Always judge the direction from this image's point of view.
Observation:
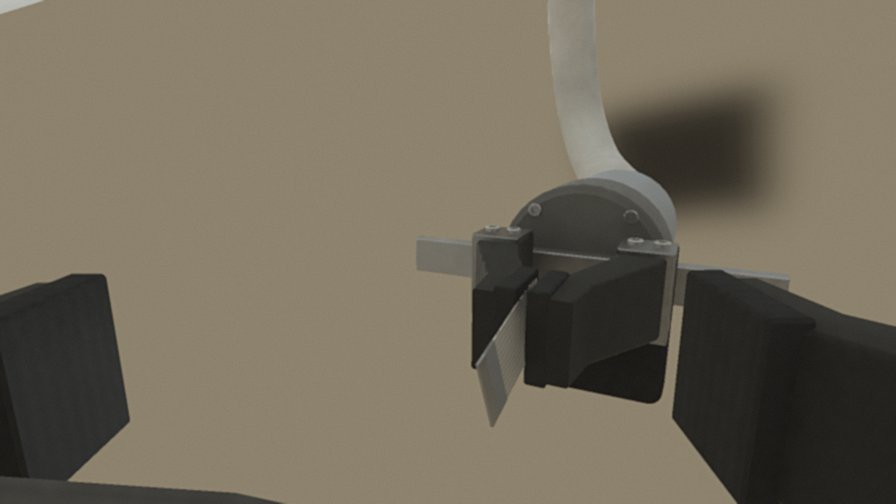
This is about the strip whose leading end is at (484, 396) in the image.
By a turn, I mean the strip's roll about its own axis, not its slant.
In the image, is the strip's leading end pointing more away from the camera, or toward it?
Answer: Toward
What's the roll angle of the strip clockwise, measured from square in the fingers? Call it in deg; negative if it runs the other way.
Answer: -10.1
